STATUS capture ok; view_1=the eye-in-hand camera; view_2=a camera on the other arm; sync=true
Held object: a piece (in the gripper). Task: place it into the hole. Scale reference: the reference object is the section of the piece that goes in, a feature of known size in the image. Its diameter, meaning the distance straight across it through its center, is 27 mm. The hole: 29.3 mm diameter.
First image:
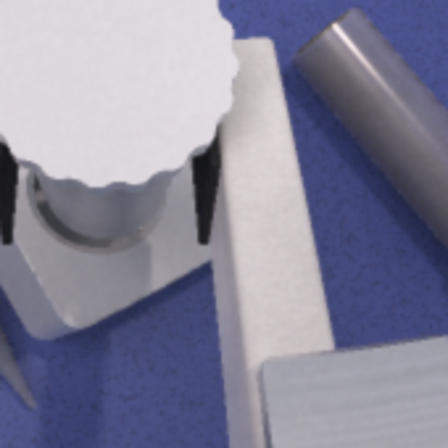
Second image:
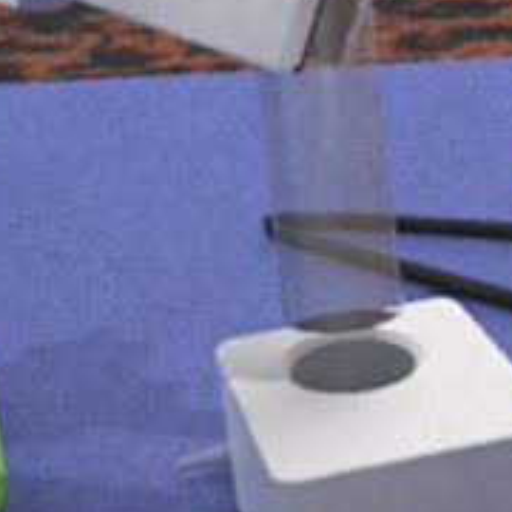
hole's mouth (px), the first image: (97, 187)
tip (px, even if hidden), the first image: (105, 182)
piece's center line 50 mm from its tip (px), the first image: (105, 135)
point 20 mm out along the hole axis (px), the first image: (119, 166)
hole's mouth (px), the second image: (352, 359)
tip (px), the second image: (344, 321)
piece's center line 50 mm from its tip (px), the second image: (319, 100)
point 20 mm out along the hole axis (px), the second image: (344, 279)
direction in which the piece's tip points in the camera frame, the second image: [0.13, 0.98, 0.18]
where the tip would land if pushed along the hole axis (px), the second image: (347, 358)
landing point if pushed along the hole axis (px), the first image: (95, 192)
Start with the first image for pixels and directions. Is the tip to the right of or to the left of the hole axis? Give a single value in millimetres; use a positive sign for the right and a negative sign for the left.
0
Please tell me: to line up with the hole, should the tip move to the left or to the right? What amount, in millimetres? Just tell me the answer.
0 mm
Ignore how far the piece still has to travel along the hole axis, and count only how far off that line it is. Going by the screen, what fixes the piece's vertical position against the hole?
Bring it higher
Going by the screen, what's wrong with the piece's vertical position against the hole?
It's low
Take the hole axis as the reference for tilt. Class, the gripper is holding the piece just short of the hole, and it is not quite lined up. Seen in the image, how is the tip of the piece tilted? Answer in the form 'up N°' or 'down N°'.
up 5°
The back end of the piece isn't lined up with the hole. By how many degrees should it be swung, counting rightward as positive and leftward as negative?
+14°
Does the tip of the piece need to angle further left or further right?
Further left
